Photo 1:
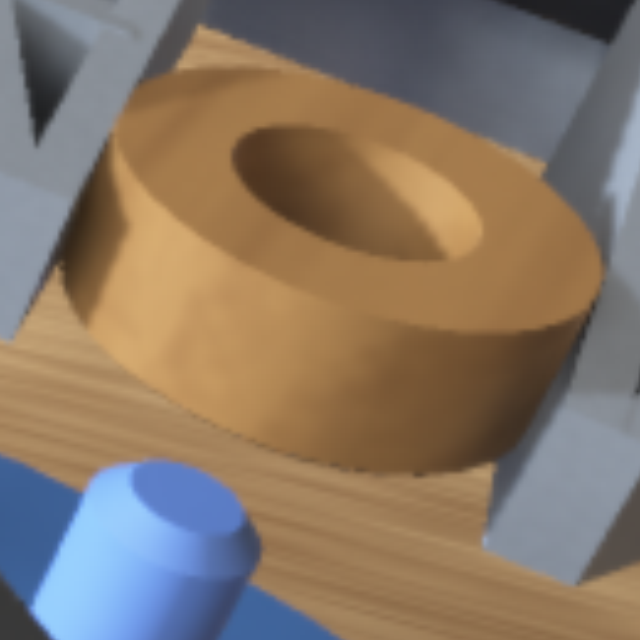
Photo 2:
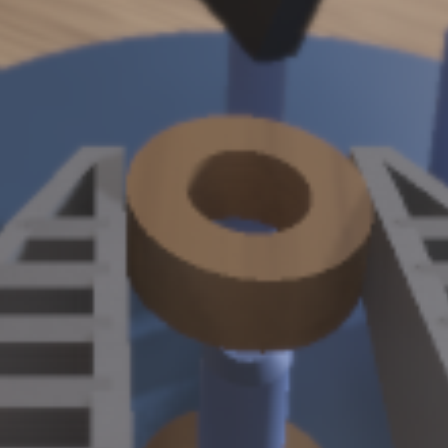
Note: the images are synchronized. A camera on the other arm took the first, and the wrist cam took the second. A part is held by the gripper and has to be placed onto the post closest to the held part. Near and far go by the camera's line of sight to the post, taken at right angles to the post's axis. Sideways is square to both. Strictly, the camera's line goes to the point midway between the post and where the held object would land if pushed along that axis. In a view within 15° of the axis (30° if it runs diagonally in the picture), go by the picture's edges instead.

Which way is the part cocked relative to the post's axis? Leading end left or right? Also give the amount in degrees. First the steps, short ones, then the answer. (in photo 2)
Leading end at (241, 260)
10 mm back along its center line: (250, 176)
If it were straight, that would be at (246, 176)
The difference has a component of 3.9 px right
At about 10.77 px/mm, that's 3.9 / 10.77 = 0.4 mm
Its back end leans asin(0.4 / 10) = 2° that way, so its leading end points left
Answer: Left, 2°
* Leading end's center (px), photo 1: (291, 335)
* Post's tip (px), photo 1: (186, 497)
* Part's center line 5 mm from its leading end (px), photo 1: (328, 251)
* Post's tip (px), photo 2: (246, 338)
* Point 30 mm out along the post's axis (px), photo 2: (260, 86)
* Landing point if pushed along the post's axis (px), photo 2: (237, 343)
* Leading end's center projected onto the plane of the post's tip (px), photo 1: (208, 498)
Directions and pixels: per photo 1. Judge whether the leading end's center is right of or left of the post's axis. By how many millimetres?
Right, 1.0 mm
